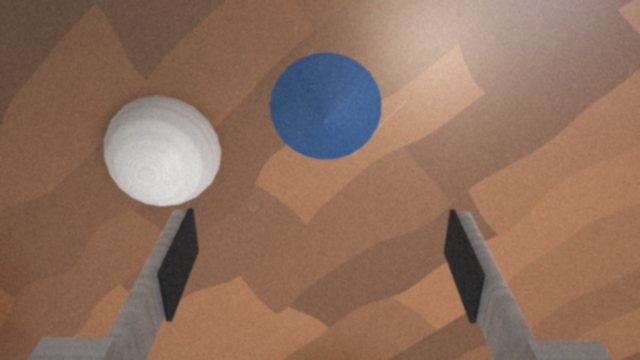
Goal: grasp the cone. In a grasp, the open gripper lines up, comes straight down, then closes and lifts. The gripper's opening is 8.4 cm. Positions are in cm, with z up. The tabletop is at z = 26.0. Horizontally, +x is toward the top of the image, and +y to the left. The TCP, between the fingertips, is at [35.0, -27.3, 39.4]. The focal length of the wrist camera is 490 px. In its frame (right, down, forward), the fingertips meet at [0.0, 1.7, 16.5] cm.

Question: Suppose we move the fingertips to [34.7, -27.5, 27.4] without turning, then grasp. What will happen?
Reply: It slips out of the fingers as they lift.
